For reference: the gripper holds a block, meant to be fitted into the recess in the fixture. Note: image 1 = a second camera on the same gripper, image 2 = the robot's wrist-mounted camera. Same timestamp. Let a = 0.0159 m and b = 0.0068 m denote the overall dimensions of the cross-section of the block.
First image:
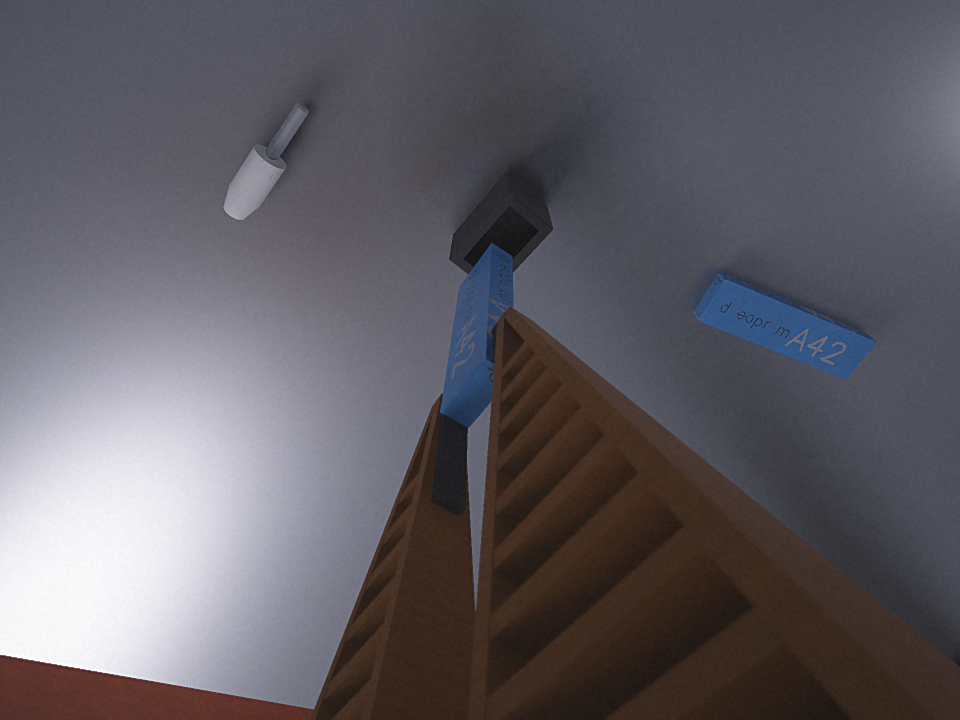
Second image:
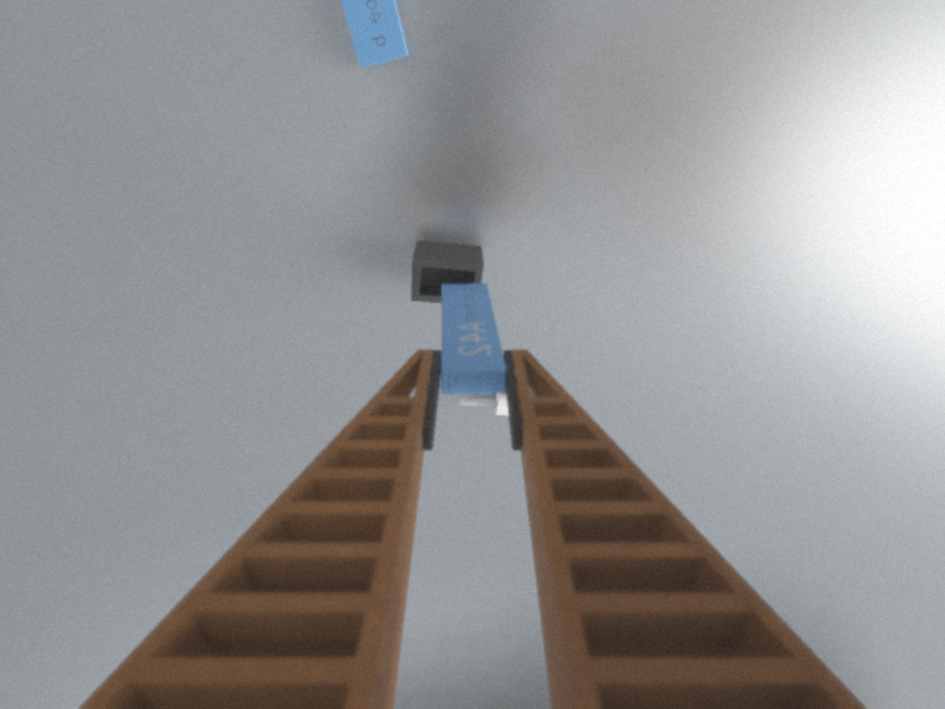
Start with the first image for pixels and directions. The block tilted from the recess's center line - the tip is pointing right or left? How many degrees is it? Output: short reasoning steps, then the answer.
Tip at (485, 271)
50 mm back along its center line: (478, 368)
If it were straight, that would be at (483, 363)
The difference has a component of 4.6 px left
At about 4.88 px/mm, that's 4.6 / 4.88 = 0.9 mm
Its tail end leans asin(0.9 / 50) = 1° that way, so its tip points right
Answer: Right, 1°

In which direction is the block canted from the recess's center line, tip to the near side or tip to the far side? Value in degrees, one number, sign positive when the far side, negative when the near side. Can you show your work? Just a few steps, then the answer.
Tip at (485, 271)
50 mm back along its center line: (478, 368)
If it were straight, that would be at (483, 363)
The difference has a component of 4.7 px to the far side
At about 4.2 px/mm, that's 4.7 / 4.2 = 1.1 mm
Its tail end leans asin(1.1 / 50) = 1° that way, so its tip points to the near side
Answer: -1

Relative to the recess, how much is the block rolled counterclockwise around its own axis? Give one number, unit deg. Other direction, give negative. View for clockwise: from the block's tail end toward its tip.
6

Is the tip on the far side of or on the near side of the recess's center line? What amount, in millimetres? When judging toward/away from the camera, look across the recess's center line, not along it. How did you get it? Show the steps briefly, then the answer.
The first image: tip at (485, 271), recess at (500, 245)
The second image: tip at (464, 292), recess at (446, 283)
Let g be the gap along the axis, d the offset away from the first image's camera, and s the offset to the right in the first image
s ≈ -4.3 mm
In the first image it looks 7.0 mm out along the axis: 0.33 g + 0.94 d + 0.03 s = 7.0
In the second image it looks 2.9 mm out along the axis: 0.35 g - 0.6 d - 0.72 s = 2.9
Solving: g = 7.8 mm, d = 4.9 mm
Answer: Far side, 4.9 mm
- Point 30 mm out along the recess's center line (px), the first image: (502, 287)
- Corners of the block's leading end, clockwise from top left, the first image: (491, 242), (512, 255), (479, 299), (459, 286)
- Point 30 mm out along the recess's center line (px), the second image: (444, 317)
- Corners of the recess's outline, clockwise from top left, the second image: (420, 266), (475, 271), (472, 299), (418, 294)
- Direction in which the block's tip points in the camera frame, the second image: [-0.05, -0.49, 0.87]
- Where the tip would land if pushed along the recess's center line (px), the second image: (464, 284)
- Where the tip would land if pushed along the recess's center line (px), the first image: (485, 261)
